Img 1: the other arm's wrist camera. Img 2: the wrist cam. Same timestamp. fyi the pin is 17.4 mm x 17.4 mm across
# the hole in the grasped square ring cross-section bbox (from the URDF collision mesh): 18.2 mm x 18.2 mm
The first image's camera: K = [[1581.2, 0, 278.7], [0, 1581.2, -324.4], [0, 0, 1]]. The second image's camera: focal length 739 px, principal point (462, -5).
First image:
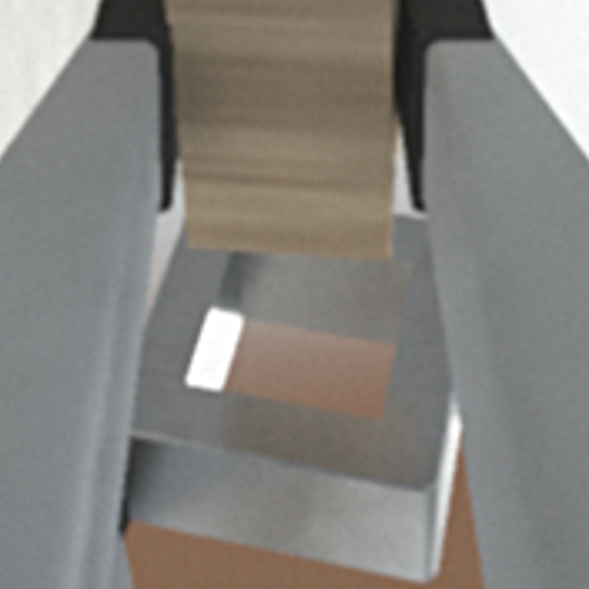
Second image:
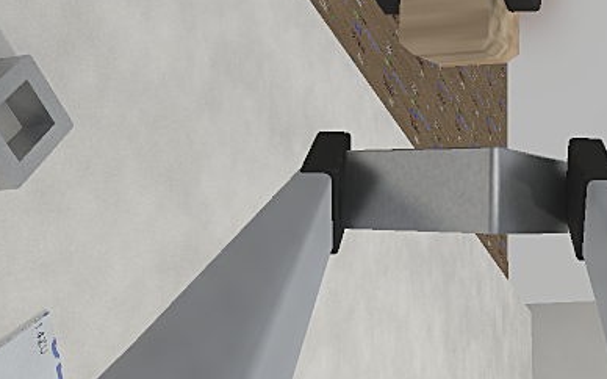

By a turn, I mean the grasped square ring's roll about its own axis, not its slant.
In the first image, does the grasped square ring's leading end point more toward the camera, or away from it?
toward

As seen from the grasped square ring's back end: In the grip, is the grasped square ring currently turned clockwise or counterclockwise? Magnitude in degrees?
counterclockwise, 30 deg
